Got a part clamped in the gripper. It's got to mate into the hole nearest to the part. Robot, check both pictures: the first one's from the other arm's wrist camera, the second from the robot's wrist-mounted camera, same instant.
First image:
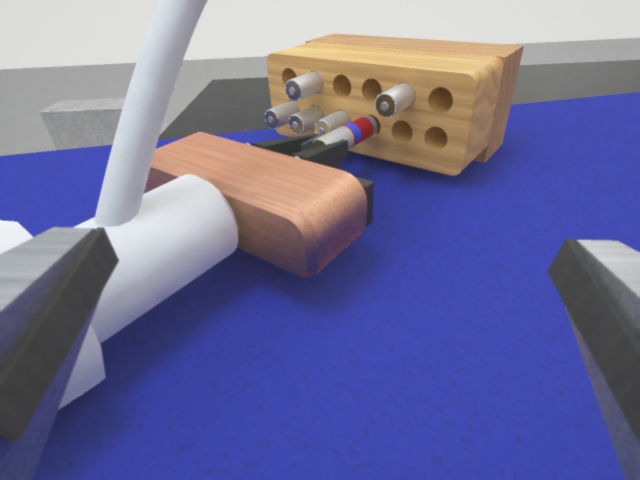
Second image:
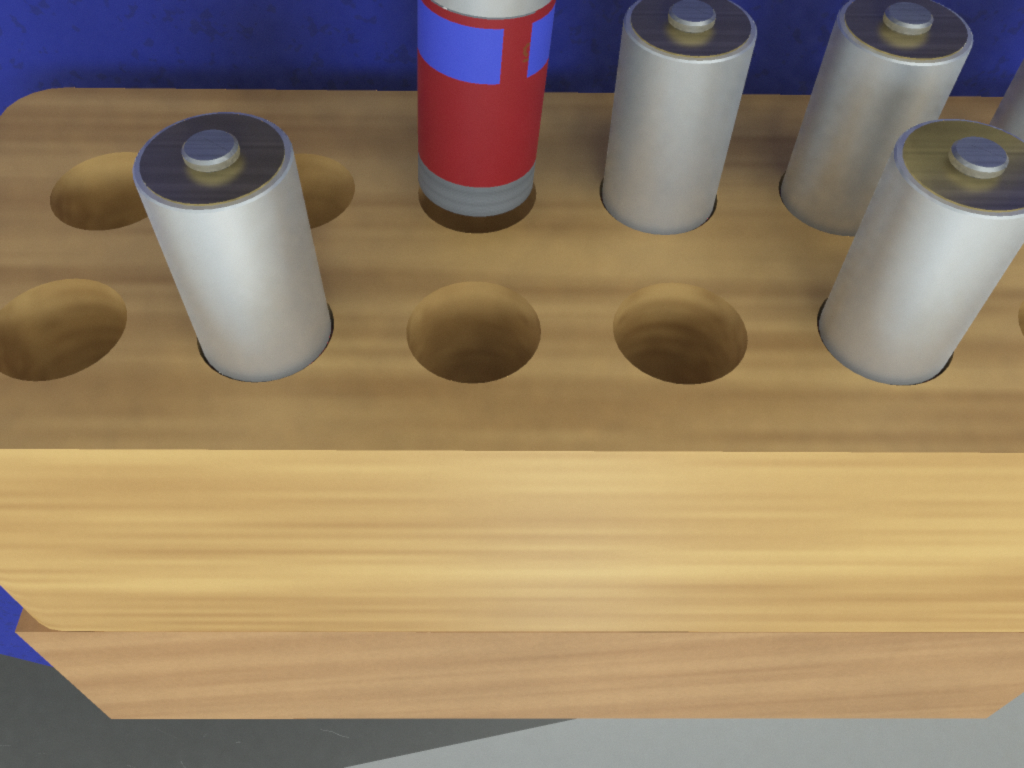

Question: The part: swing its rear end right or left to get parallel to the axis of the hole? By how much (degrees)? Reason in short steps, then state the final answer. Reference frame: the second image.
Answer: Tip at (475, 179)
20 mm back along its center line: (484, 31)
If it were straight, that would be at (472, 31)
The difference has a component of 12.1 px right
At about 9.38 px/mm, that's 12.1 / 9.38 = 1.3 mm
Its rear end leans asin(1.3 / 20) = 4° that way, so its tip points left
Answer: Left, 4°

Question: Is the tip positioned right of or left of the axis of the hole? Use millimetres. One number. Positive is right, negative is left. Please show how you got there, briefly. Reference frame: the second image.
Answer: Tip at (475, 179), hole at (477, 192)
Gap along the axis ≈ 3.1 mm
Pushed straight in, it lands at (475, 199)
Its miss has a component of 1.5 px left
Scale that way ≈ 7.84 px/mm
Offset = 1.5 / 7.84 = 0.2 mm
Answer: -0.2

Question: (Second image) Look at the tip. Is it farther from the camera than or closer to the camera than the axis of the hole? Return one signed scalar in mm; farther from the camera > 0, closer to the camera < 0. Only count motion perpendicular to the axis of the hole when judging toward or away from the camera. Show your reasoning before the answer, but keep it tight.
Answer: The second image: tip at (475, 179), hole at (477, 192)
The first image: tip at (368, 125), hole at (370, 125)
Let g be the gap along the axis, d the offset away from the second image's camera, and s the offset to the right in the second image
s ≈ -0.2 mm
In the second image it looks 1.6 mm out along the axis: 0.76 g + 0.65 d = 1.6
In the first image it looks -1.0 mm across the axis (down is positive): 0.84 d - 0.55 s = -1.0
Solving: g = 3.2 mm, d = -1.3 mm
Answer: -1.3
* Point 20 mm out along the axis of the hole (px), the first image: (354, 135)
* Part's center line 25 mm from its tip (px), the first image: (345, 137)
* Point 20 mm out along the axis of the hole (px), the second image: (474, 51)
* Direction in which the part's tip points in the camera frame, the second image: [-0.08, 0.61, 0.79]
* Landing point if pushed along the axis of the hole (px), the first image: (371, 124)

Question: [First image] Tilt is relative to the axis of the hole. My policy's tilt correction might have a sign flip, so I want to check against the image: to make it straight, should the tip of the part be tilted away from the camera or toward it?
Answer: The tip should be tilted away from the camera.

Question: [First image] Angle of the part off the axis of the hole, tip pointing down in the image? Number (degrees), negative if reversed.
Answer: 2

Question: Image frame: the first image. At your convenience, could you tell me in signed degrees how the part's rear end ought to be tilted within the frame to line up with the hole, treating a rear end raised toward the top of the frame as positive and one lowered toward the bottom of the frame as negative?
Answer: -2°
